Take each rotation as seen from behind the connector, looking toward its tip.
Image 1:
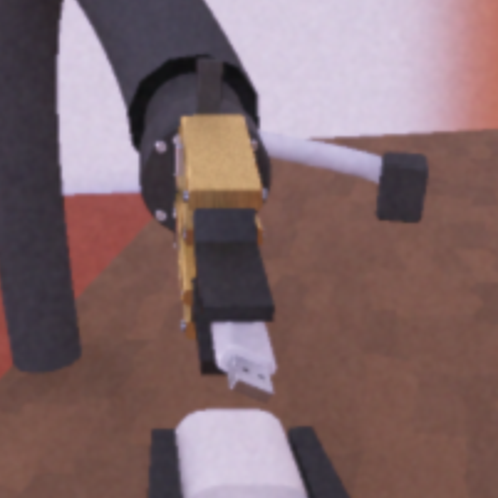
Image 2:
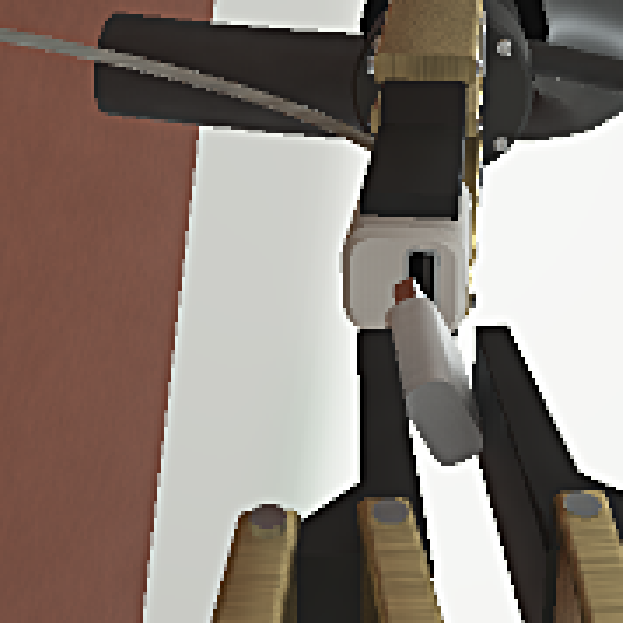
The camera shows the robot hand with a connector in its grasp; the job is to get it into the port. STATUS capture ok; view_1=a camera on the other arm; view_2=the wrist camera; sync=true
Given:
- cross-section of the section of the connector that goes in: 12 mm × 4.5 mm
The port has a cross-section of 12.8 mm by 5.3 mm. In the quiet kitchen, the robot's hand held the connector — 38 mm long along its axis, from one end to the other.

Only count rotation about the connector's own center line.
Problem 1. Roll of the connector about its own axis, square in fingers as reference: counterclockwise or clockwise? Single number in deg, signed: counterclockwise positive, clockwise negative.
28

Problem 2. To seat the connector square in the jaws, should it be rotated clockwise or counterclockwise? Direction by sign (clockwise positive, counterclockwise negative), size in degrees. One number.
28
